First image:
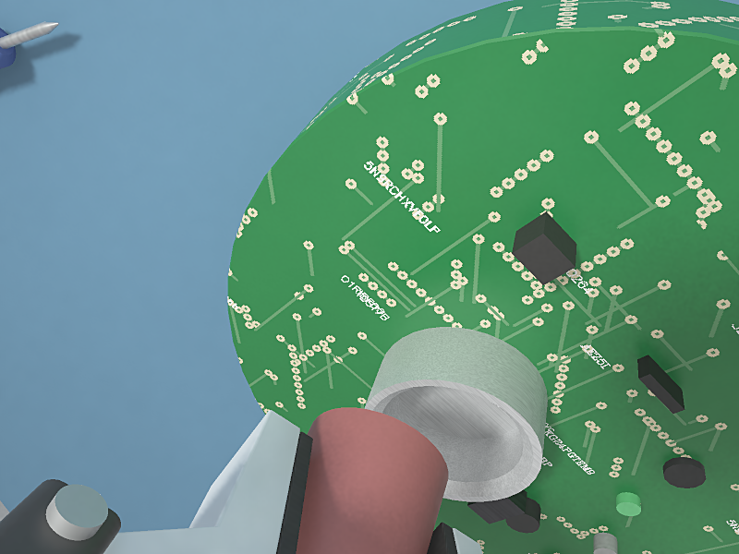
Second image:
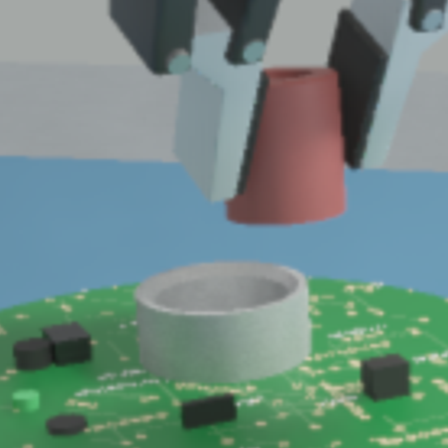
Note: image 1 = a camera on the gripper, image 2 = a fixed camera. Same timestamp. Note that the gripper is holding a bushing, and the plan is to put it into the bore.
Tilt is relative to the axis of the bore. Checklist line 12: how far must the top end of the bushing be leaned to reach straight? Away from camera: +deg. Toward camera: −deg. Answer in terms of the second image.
-4°

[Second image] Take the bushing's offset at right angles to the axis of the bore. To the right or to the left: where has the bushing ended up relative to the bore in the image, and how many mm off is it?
To the right, 13.7 mm

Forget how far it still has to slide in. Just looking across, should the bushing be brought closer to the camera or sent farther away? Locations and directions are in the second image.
closer

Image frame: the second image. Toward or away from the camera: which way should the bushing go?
Toward the camera
